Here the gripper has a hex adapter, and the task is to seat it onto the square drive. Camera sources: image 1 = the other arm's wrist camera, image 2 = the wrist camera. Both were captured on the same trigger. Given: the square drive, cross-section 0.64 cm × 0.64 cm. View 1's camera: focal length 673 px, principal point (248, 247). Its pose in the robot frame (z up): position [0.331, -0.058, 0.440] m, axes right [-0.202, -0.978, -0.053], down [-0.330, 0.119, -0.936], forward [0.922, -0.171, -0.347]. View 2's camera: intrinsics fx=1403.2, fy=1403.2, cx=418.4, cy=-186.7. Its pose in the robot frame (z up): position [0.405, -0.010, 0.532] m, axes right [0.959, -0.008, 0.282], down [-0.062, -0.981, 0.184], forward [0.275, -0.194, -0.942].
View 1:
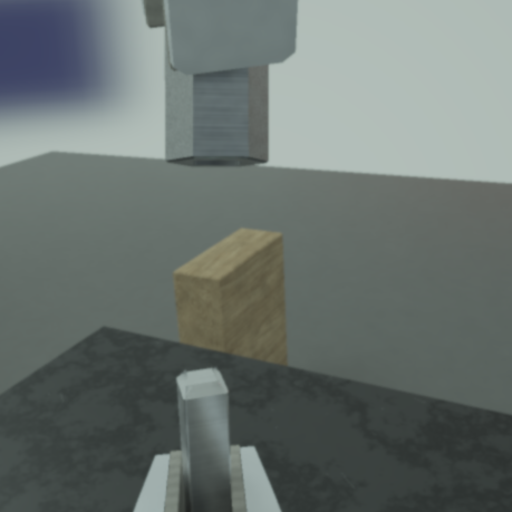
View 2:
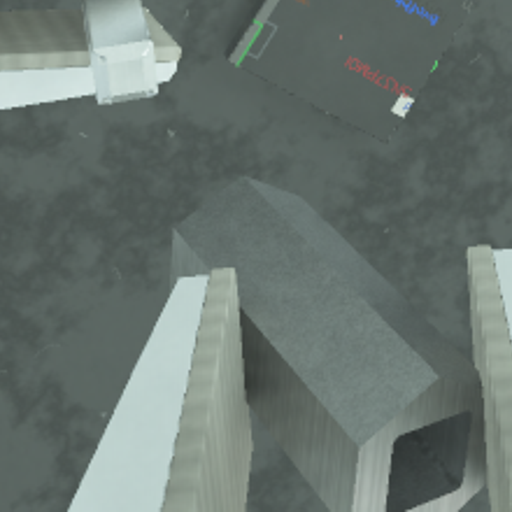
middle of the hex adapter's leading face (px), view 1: (217, 163)
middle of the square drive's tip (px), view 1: (201, 376)
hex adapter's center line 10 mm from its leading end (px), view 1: (217, 89)
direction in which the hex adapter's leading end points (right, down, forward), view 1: [0.00, 1.00, 0.03]
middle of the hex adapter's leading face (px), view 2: (234, 246)
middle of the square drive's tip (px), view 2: (126, 77)
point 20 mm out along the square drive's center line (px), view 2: (145, 163)
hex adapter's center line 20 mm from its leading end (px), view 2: (353, 379)
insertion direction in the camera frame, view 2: [-0.28, -0.22, 0.93]
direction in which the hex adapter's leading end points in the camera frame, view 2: [-0.56, -0.26, 0.79]
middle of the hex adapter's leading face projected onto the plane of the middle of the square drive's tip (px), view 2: (190, 109)
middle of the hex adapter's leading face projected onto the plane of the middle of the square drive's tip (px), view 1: (224, 350)
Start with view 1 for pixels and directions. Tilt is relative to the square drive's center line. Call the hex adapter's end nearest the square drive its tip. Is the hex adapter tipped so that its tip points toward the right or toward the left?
Its tip points toward the left.
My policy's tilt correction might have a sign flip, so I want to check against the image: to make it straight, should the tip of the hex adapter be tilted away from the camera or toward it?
The tip should be tilted away from the camera.
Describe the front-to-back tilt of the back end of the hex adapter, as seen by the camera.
Leaning away from the camera
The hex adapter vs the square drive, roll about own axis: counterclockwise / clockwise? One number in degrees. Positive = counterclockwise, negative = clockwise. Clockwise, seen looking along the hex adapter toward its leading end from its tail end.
-8
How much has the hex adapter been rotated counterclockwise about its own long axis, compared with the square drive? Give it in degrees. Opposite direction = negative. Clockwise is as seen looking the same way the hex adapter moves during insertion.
-8
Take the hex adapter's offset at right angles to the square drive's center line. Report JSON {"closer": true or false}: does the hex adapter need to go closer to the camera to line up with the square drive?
{"closer": true}
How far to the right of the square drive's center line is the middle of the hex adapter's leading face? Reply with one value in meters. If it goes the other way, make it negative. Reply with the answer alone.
0.0036
